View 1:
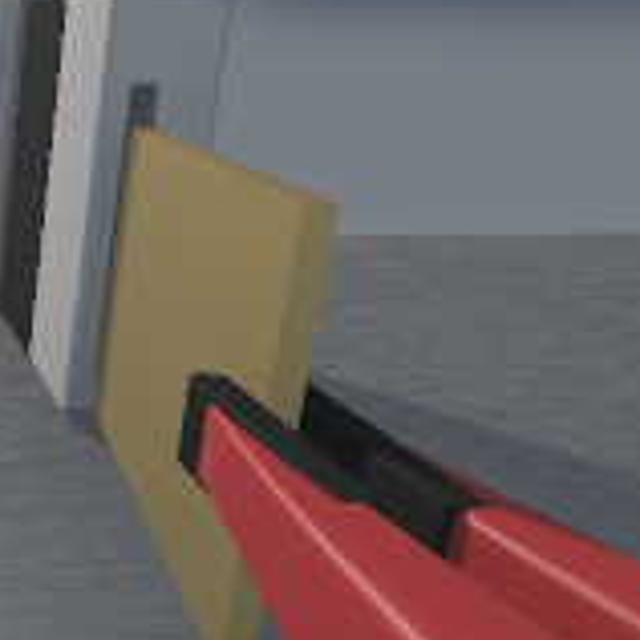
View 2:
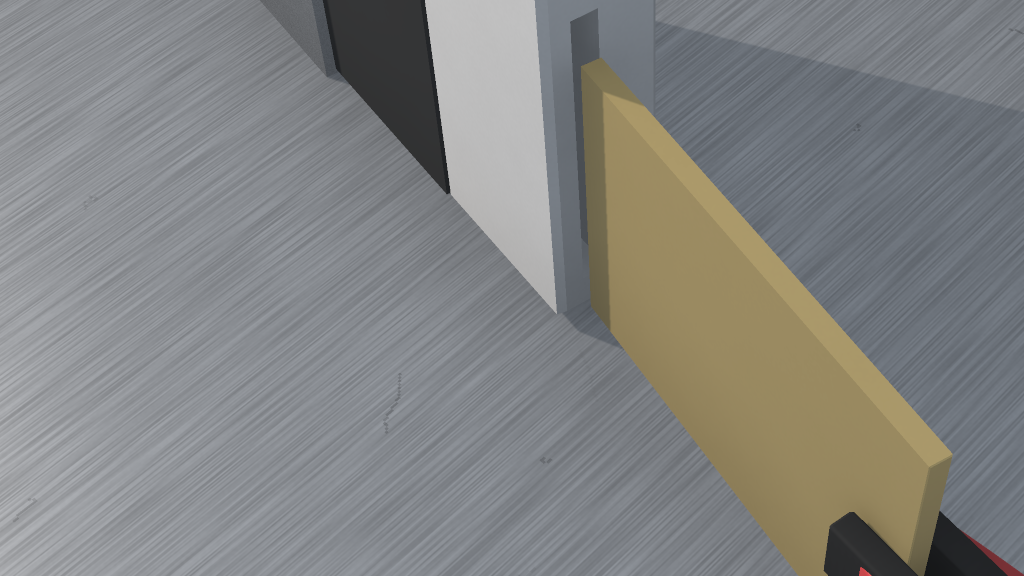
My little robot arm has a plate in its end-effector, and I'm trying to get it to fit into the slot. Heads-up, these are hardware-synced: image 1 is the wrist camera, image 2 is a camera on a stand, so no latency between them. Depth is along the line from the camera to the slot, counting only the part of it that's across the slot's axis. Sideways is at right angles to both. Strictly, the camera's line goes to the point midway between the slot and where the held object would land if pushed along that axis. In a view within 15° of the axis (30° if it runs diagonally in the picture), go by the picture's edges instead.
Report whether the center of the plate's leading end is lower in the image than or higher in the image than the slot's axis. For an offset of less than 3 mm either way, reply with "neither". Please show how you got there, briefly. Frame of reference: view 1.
Leading end at (121, 275), slot at (125, 237)
Gap along the axis ≈ 1.9 mm
Pushed straight in, it lands at (118, 273)
Its miss has a component of 35.8 px down in the image
Scale that way ≈ 4.31 px/mm
Offset = 35.8 / 4.31 = 8.3 mm
=> Lower
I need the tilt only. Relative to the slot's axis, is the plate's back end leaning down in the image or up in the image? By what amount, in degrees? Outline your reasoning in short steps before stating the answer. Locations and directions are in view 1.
Leading end at (121, 275)
50 mm back along its center line: (178, 342)
If it were straight, that would be at (199, 342)
The difference has a component of 1.0 px down in the image
At about 5.39 px/mm, that's 1.0 / 5.39 = 0.2 mm
Its back end leans asin(0.2 / 50) = 0° that way
=> 0°
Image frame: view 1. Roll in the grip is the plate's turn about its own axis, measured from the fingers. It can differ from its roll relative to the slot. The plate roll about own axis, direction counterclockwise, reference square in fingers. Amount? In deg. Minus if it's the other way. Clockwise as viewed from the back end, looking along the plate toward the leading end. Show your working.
Across its leading end, its midline runs from (111, 274) to (130, 275)
Square in the fingers, that would run from (111, 274) to (130, 275)
So it's rolled about 0°
=> 0
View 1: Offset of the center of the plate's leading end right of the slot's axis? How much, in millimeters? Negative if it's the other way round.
-0.5
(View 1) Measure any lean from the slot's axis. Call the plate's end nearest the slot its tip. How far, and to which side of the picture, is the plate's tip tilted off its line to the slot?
4° to the right
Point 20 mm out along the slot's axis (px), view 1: (152, 257)
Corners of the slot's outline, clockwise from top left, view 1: (131, 82), (158, 83), (119, 381), (93, 379)
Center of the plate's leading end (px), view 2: (595, 190)
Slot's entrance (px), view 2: (589, 153)
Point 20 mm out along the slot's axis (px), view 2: (652, 217)
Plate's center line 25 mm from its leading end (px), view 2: (665, 275)
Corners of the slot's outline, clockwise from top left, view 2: (570, 21), (597, 8), (606, 265), (583, 278)
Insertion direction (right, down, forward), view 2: [-0.54, -0.62, 0.56]
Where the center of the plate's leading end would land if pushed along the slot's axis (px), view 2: (589, 184)
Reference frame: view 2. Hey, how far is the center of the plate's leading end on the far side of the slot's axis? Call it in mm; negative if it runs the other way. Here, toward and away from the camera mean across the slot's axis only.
7.2
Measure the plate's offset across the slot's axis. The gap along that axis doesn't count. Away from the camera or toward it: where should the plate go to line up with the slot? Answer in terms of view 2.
Toward it
